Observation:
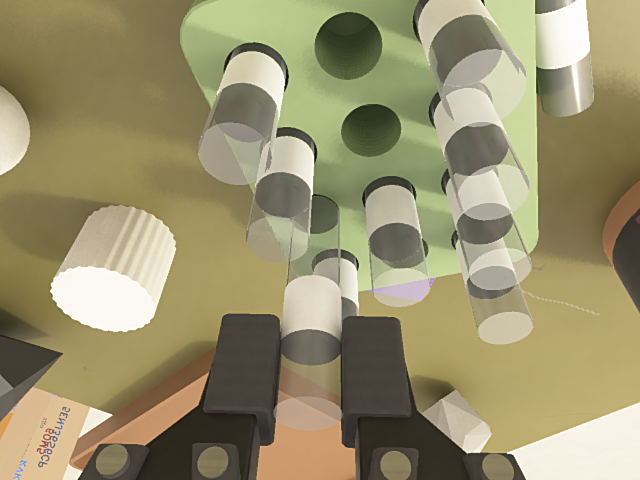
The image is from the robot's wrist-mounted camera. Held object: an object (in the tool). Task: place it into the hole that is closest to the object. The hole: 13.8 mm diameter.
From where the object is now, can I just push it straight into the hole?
Not yet. Move the object 0.5 mm to the left and 1.9 mm further from the camera. Then push it straight in.
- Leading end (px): [316, 212]
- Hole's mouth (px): [314, 214]
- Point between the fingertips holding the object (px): [311, 335]
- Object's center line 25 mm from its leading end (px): [313, 284]
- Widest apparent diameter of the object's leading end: 42 px
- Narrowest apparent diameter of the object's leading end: 32 px
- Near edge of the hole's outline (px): [315, 194]
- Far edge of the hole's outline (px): [313, 234]
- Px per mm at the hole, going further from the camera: 2.9
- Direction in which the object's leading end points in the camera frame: [0.02, -0.68, 0.73]
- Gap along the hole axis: 1.5 mm
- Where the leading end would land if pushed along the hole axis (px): [316, 209]
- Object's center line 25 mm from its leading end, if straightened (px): [313, 284]
